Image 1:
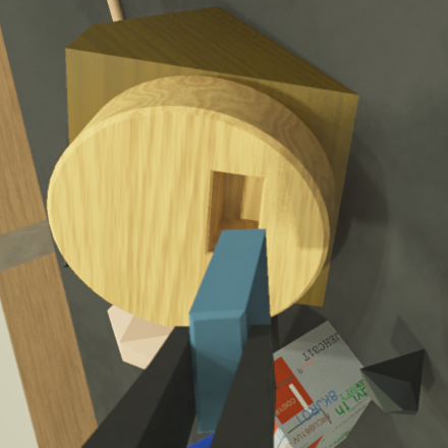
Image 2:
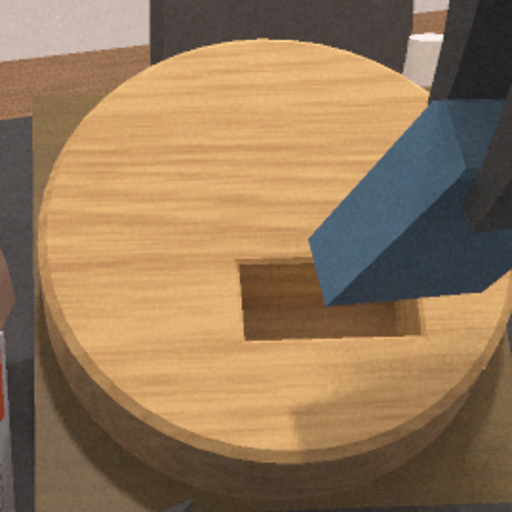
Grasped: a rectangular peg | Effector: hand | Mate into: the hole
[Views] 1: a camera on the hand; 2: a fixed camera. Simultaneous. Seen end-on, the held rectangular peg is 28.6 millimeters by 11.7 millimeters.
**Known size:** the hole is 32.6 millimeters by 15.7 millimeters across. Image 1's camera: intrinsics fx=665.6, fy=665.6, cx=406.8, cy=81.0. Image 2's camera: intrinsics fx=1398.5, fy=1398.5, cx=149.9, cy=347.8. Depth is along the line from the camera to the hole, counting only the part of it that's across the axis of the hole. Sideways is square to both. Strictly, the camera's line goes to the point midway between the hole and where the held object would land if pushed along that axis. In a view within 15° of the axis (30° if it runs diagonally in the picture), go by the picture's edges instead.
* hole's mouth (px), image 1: (234, 217)
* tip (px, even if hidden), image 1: (247, 276)
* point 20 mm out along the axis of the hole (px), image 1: (219, 259)
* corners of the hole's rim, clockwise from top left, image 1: (212, 172), (263, 179), (254, 259), (207, 253)
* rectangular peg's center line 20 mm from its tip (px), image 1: (237, 313)
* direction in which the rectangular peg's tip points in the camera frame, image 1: [-0.11, -0.19, 0.98]
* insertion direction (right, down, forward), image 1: [-0.01, -0.44, 0.90]
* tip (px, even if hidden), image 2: (393, 269)
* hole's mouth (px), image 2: (329, 298)
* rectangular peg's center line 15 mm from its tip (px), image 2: (436, 228)
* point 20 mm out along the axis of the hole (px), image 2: (345, 246)
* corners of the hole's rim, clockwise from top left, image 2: (239, 262), (412, 257), (422, 333), (244, 339)
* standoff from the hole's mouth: 0.031 m
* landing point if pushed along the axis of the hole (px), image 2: (363, 346)
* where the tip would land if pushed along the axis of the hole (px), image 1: (267, 208)
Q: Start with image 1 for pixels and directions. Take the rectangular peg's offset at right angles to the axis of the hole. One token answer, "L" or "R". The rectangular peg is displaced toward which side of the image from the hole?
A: R
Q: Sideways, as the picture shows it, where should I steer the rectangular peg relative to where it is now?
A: Further left
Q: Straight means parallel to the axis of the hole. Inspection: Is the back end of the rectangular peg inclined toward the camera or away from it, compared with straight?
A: The back end is inclined 16° toward the camera.
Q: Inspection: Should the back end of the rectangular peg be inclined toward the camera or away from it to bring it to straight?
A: The back end should be inclined 16° away from the camera.
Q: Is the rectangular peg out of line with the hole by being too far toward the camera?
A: Yes
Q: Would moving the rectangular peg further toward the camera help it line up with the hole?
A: No
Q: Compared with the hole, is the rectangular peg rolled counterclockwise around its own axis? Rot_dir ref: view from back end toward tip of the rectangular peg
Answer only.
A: yes
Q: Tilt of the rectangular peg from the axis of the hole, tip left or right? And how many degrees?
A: 0°
